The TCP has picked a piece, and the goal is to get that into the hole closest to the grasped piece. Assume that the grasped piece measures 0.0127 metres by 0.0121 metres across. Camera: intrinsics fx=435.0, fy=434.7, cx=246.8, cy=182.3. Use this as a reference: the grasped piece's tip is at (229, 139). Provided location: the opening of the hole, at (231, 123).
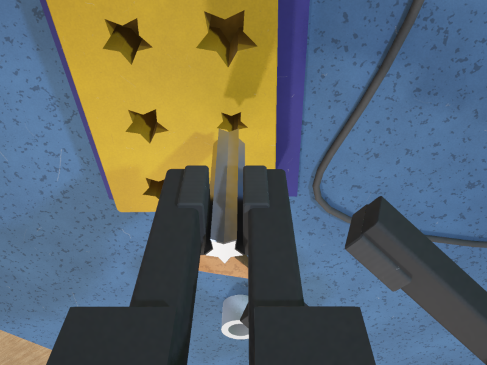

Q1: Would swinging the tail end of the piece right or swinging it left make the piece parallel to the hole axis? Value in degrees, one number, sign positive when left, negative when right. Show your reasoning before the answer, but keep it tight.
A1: Tip at (229, 139)
50 mm back along its center line: (224, 235)
If it were straight, that would be at (222, 235)
The difference has a component of 2.1 px right
At about 3.18 px/mm, that's 2.1 / 3.18 = 0.7 mm
Its tail end leans asin(0.7 / 50) = 1° that way, so its tip points left
So: 1
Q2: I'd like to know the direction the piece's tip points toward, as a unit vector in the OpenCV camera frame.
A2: [0.00, -0.68, 0.73]
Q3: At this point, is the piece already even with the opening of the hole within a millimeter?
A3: no
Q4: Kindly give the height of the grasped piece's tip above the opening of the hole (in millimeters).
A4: 13.3 mm
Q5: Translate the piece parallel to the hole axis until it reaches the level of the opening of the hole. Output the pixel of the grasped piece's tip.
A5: (230, 119)
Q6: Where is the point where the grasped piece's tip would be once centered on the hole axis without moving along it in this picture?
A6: (230, 142)
